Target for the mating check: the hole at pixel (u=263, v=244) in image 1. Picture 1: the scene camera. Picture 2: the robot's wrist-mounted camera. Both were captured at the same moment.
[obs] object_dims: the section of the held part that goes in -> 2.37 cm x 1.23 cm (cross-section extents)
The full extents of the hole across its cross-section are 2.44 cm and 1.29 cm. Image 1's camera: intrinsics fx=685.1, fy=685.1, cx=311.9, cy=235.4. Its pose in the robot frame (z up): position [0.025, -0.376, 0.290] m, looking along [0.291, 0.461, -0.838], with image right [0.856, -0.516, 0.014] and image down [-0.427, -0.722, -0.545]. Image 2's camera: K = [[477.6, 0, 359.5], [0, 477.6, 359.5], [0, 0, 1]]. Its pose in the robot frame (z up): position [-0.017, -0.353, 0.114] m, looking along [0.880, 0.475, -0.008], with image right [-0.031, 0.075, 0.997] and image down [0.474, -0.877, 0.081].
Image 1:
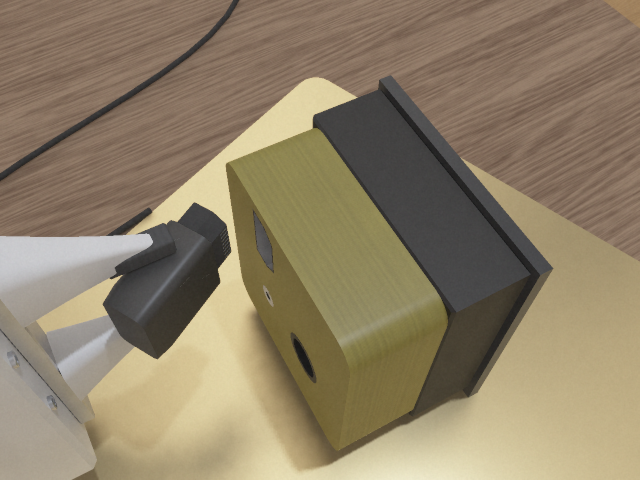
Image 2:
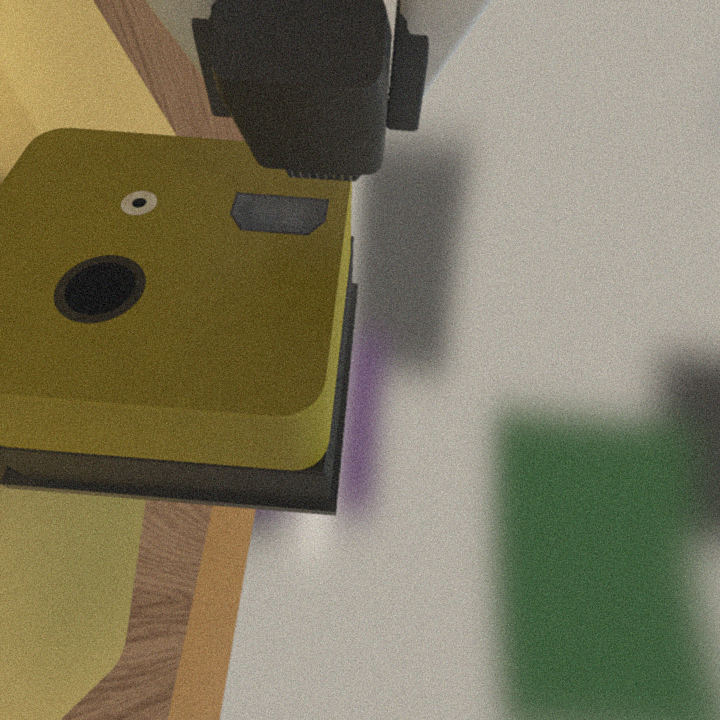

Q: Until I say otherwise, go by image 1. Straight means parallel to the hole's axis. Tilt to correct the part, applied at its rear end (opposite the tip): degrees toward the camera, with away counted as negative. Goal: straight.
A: -16°
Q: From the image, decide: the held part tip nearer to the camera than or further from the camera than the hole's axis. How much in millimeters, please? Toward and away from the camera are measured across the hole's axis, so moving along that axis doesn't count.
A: Nearer, 7.4 mm
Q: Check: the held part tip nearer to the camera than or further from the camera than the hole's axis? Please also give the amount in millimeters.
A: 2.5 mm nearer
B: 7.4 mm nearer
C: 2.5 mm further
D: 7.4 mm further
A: B
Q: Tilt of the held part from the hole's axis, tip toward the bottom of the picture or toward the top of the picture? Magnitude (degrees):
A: Up, 26 deg
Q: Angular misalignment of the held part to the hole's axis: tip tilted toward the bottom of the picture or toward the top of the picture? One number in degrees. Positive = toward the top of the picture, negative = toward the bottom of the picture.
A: 26
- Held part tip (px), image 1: (214, 230)
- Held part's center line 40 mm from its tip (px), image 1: (138, 323)
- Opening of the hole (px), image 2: (278, 213)
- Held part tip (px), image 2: (324, 155)
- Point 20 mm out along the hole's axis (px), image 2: (269, 147)
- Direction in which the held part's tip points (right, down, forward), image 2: [0.02, 0.01, 1.00]
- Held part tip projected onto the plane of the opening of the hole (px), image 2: (326, 202)
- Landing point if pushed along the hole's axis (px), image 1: (254, 212)
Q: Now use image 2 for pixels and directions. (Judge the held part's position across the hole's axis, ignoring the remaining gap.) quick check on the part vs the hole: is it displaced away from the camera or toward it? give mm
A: away from the camera, 3.2 mm
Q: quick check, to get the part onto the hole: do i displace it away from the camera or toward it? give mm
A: toward the camera, 3.2 mm
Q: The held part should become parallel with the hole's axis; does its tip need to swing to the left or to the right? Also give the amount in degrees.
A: Left, 7 deg
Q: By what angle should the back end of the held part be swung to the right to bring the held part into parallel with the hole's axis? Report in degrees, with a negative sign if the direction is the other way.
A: 7
